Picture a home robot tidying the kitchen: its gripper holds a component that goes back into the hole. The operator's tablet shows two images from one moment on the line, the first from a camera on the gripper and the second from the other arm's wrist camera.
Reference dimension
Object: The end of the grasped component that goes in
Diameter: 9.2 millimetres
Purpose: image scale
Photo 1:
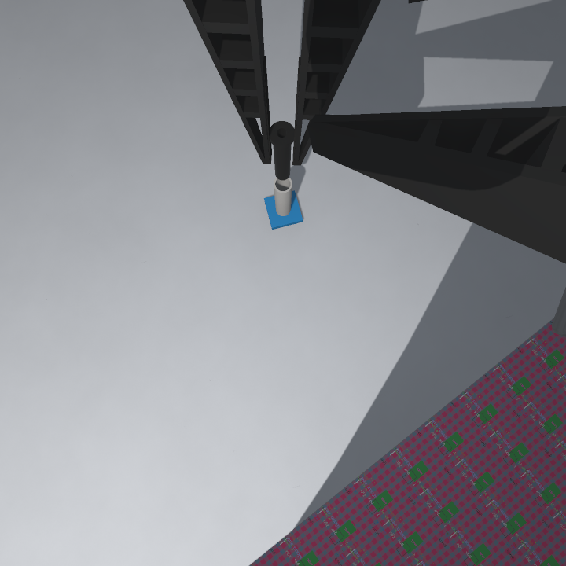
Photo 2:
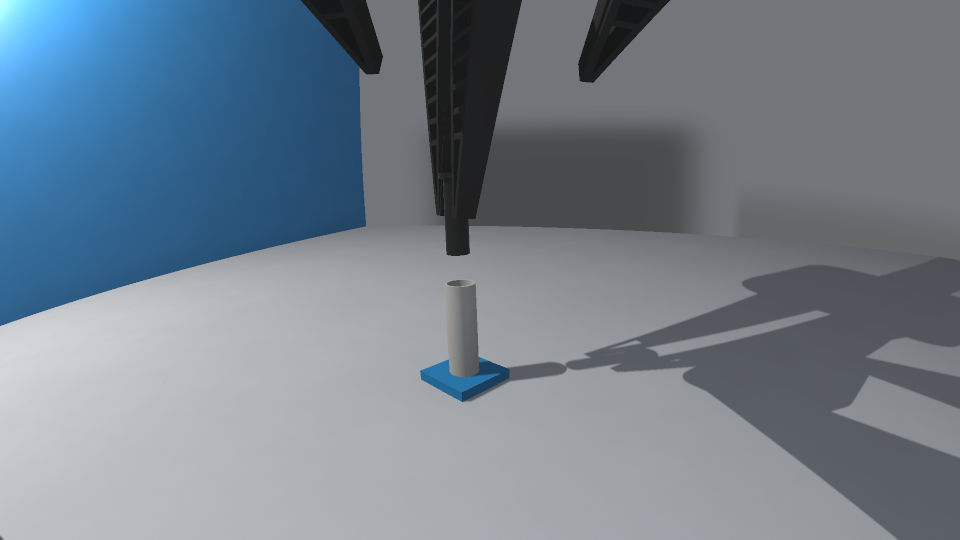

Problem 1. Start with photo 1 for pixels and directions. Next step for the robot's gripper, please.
It's lined up and straight, so slide it straight in.
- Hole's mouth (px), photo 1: [282, 183]
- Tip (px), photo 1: [282, 173]
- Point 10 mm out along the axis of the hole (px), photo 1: [282, 175]
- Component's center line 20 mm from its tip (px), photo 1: [282, 150]
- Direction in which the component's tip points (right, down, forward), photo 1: [0.01, 0.10, 0.99]
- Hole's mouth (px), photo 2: [459, 283]
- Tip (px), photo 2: [458, 253]
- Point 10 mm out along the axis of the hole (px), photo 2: [458, 258]
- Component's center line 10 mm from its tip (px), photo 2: [457, 228]
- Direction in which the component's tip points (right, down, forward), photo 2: [0.03, 0.97, 0.24]
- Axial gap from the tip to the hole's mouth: 11.9 mm
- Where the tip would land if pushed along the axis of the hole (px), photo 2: [459, 283]
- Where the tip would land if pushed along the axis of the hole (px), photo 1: [282, 184]
